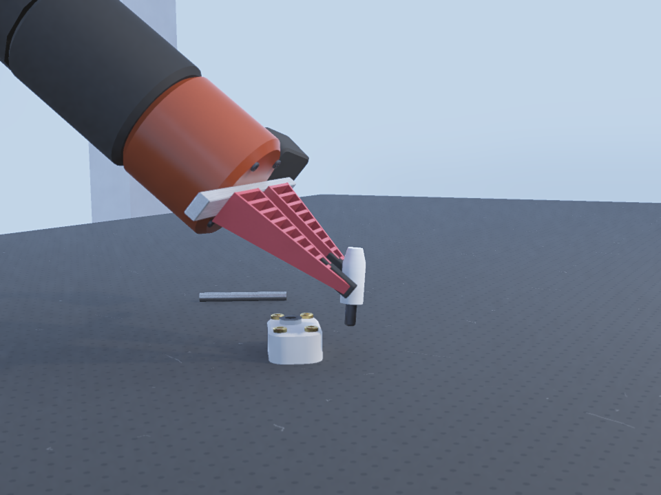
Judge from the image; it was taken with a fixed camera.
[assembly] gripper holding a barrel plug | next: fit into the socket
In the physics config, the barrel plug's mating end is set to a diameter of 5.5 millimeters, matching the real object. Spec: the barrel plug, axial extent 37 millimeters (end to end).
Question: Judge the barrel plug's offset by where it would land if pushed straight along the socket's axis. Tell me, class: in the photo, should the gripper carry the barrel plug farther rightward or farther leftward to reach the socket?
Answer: It should carry it farther leftward.

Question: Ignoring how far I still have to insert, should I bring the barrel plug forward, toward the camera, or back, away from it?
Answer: I should bring it back.

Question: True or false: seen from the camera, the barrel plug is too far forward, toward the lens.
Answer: True

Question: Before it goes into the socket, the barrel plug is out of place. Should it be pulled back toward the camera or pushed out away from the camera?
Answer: Pushed out

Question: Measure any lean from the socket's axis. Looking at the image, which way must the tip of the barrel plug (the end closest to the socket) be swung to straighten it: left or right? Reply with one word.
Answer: right

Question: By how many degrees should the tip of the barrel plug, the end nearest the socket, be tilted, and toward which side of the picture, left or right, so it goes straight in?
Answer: 5° to the right
